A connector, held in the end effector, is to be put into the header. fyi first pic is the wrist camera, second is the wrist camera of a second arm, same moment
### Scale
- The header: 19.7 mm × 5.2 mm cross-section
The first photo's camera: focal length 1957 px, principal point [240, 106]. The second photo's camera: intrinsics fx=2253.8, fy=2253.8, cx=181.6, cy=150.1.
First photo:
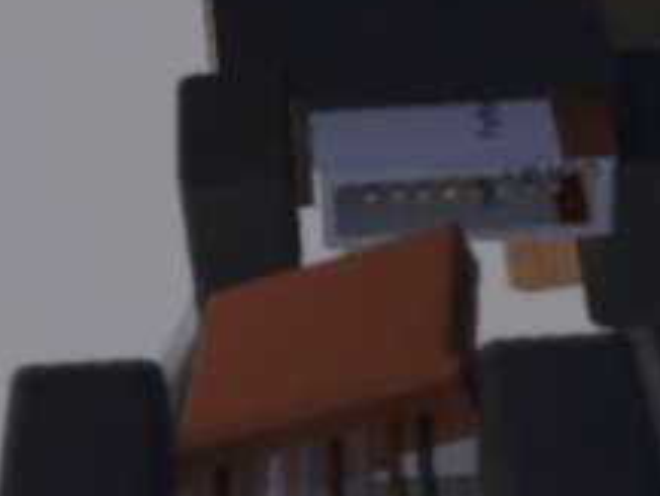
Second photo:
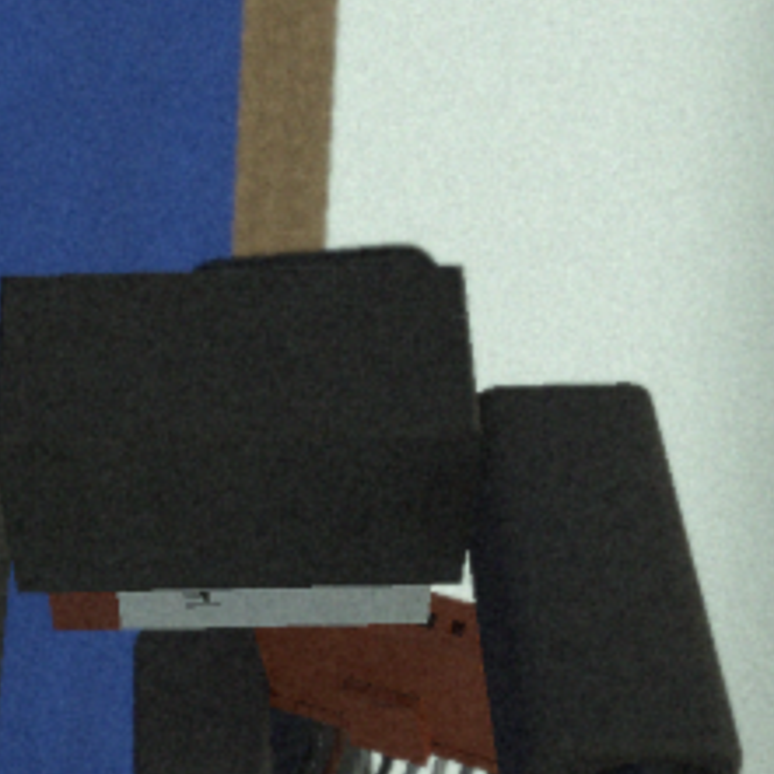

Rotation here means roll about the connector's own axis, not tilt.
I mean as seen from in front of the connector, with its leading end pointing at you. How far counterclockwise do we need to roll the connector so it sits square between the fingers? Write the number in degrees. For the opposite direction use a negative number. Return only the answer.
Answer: 22.6
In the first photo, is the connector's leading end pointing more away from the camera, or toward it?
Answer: Away
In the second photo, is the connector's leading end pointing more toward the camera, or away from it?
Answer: Toward
